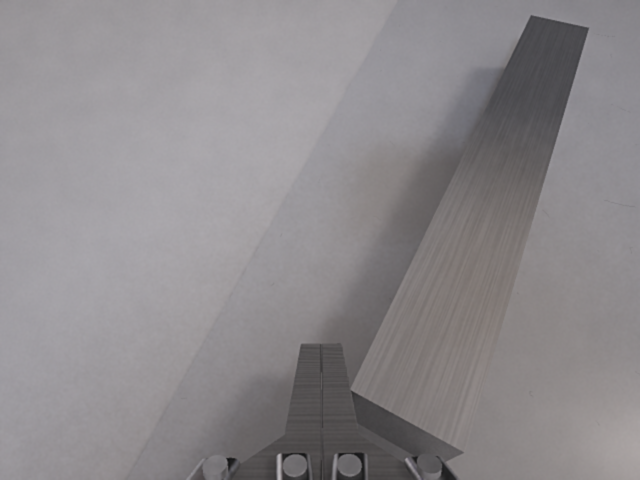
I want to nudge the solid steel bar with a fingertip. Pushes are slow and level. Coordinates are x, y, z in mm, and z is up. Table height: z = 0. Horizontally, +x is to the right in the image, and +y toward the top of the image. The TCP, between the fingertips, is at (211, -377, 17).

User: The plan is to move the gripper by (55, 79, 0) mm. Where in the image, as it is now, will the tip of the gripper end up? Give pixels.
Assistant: (449, 180)

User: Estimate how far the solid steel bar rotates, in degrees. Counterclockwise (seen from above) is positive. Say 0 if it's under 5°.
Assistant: 0

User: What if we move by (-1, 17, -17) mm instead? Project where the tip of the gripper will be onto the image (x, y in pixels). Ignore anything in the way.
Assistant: (318, 336)
